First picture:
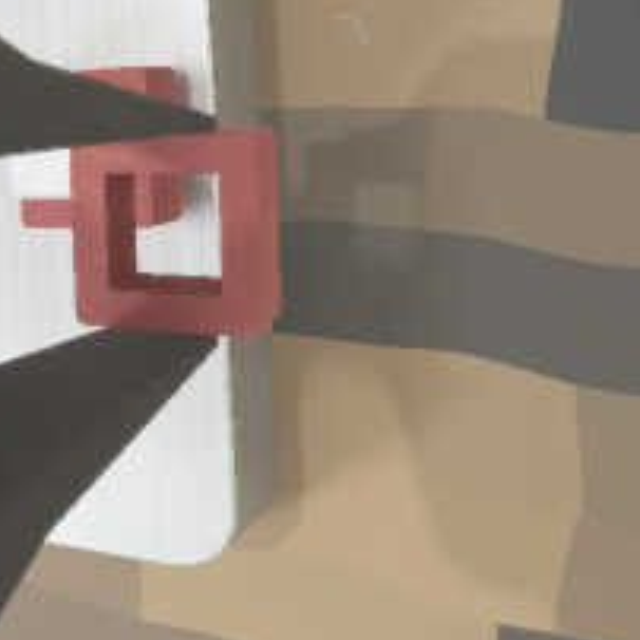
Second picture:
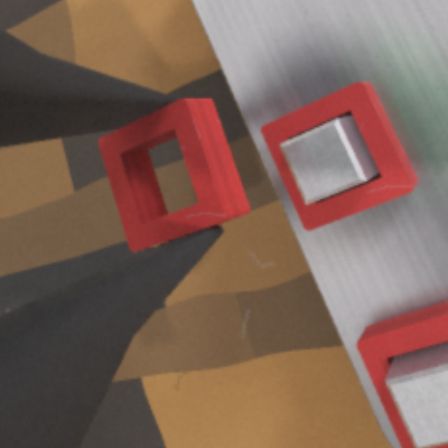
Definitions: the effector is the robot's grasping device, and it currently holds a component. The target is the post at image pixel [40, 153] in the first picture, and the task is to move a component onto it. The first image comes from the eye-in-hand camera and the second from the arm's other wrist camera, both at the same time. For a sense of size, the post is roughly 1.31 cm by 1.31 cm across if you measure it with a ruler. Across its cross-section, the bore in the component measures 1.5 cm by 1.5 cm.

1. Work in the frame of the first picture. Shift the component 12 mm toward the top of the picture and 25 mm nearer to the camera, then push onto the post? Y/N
No. That move goes the wrong way. Swing the component's rear end 4.9° toward the top of the picture and 7.7° further from the camera, pivoting on its leading end. Turn it 3.0° anticlockwise, as seen from its rear end. Move the component 12 mm toward the top of the picture and 25 mm further from the camera. Then slide it straight on.
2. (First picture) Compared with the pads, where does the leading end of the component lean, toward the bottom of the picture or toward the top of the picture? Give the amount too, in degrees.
3.6° up
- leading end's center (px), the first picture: (188, 218)
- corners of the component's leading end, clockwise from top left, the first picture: (99, 125), (275, 126), (281, 316), (106, 305)
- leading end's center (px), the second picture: (185, 172)
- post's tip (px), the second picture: (320, 162)
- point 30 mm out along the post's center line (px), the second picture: (273, 182)
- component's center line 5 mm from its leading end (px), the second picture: (171, 174)
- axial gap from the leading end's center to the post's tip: 4 mm
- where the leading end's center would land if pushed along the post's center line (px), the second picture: (192, 170)
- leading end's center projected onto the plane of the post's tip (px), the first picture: (201, 215)
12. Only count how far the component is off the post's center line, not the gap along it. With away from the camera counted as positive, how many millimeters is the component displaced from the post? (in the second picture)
27 mm
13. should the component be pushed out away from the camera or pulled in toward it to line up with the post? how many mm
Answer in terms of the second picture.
pulled in toward the camera, 27 mm
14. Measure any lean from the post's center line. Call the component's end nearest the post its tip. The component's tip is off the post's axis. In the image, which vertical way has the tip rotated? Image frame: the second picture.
Down
